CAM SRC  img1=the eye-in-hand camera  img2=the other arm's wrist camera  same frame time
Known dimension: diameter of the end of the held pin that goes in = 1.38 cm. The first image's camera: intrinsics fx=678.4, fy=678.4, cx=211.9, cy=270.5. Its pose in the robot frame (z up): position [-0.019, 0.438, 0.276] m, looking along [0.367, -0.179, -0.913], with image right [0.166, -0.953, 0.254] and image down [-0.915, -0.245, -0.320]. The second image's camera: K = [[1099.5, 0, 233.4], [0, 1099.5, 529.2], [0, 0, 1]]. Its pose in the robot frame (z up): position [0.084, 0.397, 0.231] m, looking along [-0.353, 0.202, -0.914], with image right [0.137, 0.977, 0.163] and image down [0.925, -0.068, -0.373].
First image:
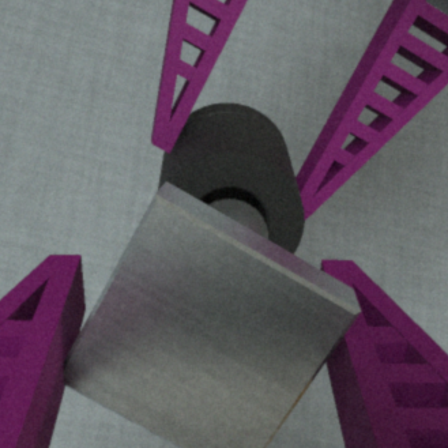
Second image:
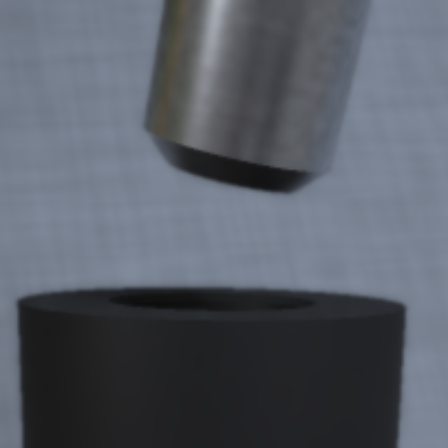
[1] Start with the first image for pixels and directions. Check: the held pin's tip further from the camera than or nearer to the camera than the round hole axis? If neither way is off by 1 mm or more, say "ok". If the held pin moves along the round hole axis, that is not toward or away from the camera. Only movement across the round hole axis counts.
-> Nearer

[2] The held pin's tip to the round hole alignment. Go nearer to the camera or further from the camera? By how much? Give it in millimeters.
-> Further, 2.5 mm

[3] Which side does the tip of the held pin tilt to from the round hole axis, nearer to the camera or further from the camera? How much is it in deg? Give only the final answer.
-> Further, 14°

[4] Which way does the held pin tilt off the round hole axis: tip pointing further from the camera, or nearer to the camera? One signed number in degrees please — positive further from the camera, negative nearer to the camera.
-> 14

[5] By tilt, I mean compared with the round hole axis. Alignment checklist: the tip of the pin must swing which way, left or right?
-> left

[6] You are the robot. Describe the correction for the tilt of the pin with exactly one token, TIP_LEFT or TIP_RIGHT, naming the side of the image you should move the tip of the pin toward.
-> TIP_LEFT

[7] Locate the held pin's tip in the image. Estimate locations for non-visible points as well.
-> (230, 234)

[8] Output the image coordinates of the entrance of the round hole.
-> (229, 224)

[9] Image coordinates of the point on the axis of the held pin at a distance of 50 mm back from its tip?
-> (201, 346)

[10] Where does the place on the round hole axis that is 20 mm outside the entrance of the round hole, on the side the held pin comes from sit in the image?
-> (232, 278)

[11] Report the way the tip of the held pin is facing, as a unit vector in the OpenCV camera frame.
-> [0.09, -0.30, 0.95]

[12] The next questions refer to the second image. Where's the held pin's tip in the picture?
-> (231, 175)

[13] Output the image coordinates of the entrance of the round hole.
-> (212, 300)

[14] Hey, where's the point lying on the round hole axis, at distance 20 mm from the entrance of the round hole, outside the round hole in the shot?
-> (215, 13)

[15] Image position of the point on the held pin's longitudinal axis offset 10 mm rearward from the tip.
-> (263, 25)

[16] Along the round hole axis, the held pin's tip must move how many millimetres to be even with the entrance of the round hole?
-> 9.1 mm

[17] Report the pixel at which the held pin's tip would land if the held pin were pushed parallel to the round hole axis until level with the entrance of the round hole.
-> (229, 303)

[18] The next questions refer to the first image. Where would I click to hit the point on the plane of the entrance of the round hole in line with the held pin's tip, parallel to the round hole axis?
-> (228, 212)

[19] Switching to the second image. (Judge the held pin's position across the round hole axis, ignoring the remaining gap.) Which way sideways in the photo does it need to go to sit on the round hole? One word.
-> left
